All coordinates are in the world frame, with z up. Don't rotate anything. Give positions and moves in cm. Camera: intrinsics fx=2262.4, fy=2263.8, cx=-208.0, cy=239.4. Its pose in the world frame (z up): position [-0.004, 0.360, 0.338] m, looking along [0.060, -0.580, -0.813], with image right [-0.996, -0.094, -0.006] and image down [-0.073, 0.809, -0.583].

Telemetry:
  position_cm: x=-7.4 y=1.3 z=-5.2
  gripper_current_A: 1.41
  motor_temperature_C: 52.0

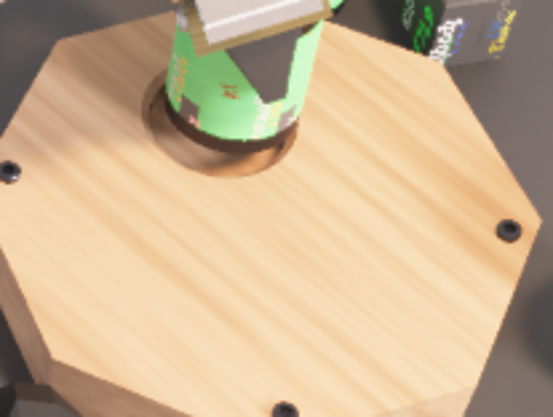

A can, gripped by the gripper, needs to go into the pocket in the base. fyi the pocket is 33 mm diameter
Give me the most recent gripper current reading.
1.41 A
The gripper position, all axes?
x=-7.4 y=1.3 z=-5.2
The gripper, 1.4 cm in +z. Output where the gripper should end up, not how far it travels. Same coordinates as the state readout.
x=-7.4 y=1.3 z=-3.8
